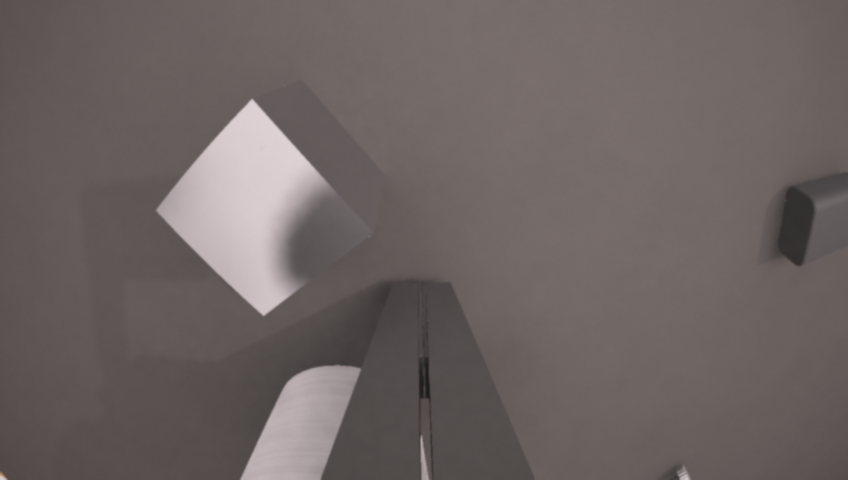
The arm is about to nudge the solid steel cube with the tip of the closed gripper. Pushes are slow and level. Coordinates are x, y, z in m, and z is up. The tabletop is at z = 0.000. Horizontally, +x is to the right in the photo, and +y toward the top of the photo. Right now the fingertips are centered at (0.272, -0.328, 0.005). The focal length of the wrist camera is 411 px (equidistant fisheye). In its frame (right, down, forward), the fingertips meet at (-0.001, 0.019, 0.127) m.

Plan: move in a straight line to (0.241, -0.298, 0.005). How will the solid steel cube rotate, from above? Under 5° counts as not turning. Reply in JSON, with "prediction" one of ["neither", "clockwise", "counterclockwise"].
{"prediction": "clockwise"}
